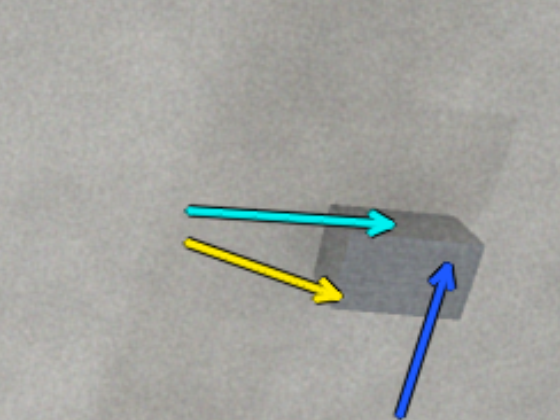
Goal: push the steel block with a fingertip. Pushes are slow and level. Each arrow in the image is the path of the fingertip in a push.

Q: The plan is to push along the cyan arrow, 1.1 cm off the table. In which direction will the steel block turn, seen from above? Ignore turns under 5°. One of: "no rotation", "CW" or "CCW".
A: CW

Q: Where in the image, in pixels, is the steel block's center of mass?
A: [394, 261]

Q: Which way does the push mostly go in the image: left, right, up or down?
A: right

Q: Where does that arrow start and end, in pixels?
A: From [189, 210] to [389, 224]
